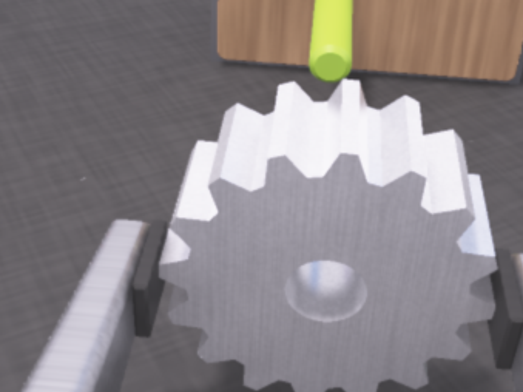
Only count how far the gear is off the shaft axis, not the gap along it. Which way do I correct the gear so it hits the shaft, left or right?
left
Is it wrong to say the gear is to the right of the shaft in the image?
No
